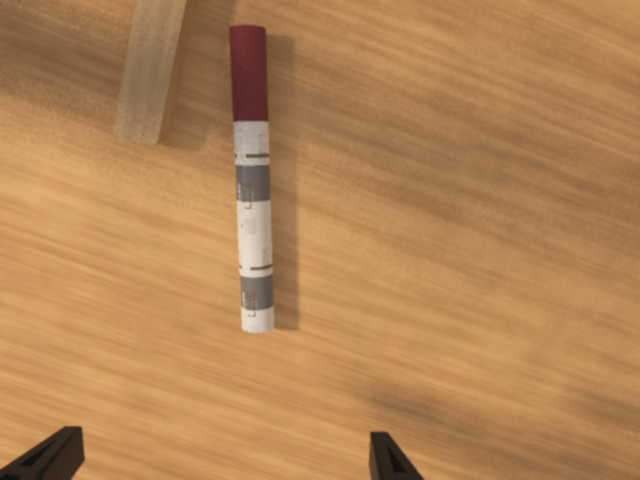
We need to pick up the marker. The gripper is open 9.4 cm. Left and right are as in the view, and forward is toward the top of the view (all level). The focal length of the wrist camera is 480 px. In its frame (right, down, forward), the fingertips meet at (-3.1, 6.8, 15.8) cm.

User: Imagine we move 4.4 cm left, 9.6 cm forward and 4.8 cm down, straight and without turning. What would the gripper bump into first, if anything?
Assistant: Nothing

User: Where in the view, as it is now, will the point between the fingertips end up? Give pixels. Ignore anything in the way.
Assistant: (124, 146)

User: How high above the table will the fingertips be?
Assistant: 4.7 cm

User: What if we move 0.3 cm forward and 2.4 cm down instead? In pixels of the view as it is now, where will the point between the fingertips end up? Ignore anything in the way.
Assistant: (238, 399)

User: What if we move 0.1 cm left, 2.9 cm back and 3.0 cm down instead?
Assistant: (241, 462)

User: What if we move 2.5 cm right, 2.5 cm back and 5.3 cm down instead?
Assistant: (305, 419)

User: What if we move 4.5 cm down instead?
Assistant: (246, 378)
